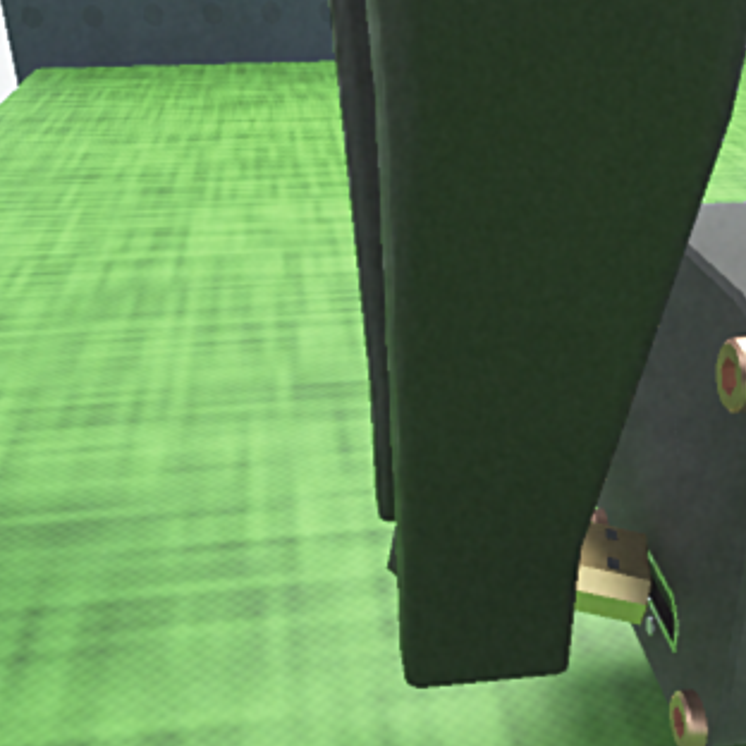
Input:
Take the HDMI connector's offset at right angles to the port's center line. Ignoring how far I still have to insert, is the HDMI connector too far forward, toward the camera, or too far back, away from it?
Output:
It's too far forward.
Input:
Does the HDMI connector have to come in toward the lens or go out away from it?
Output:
out
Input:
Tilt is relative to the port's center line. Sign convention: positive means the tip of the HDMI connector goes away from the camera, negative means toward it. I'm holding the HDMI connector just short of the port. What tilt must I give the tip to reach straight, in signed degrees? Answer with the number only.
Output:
4.2
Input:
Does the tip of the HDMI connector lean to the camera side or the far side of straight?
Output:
It leans to the camera side, by 4.2°.
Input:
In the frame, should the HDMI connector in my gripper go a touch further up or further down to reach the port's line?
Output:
down
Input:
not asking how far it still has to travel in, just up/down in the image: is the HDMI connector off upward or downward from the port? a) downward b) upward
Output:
b
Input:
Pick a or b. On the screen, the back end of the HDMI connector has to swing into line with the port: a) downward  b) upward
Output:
a
